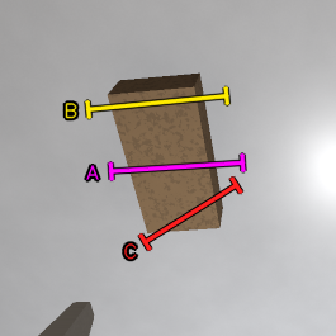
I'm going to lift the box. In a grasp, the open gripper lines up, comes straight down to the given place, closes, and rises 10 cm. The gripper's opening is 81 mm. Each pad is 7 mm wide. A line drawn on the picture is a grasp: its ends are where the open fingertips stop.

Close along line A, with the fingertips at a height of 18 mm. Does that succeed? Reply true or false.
true
